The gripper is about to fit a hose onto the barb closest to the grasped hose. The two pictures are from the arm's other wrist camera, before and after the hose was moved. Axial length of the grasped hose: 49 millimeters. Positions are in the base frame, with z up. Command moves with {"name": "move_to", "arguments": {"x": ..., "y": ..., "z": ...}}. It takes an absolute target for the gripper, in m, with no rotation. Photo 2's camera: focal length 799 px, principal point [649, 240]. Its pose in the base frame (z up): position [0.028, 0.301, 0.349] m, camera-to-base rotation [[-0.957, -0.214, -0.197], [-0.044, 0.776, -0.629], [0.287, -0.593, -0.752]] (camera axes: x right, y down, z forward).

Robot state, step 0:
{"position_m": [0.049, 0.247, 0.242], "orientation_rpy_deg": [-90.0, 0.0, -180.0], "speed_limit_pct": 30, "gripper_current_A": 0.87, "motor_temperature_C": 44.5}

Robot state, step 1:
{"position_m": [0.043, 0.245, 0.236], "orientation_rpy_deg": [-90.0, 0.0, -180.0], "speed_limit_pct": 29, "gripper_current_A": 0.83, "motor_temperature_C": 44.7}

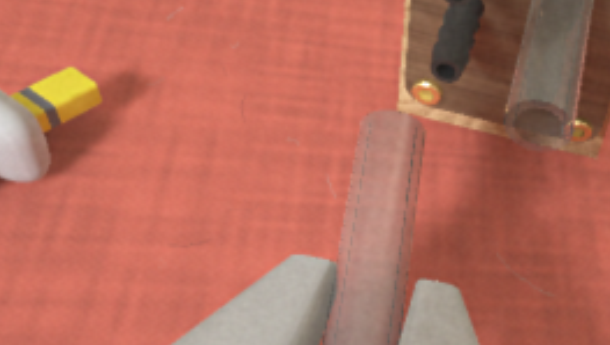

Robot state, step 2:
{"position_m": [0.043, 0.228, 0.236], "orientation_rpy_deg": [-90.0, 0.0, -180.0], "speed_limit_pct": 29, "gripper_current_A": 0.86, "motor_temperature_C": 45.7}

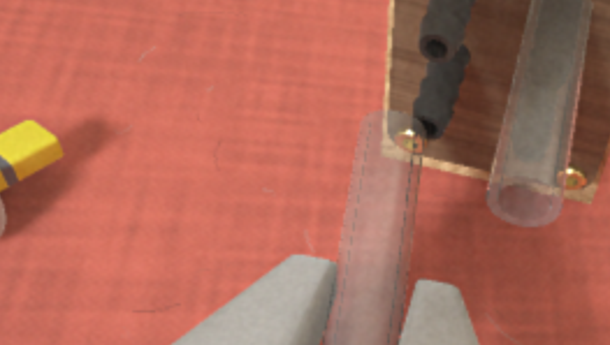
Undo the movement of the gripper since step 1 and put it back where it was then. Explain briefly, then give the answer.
Now at [0.043, 0.228, 0.236]
Move by [0.000, 0.017, 0.000]
x: 0.043 + 0.000 = 0.043
y: 0.228 + 0.017 = 0.245
z: 0.236 + 0.000 = 0.236
=> {"name": "move_to", "arguments": {"x": 0.043, "y": 0.245, "z": 0.236}}
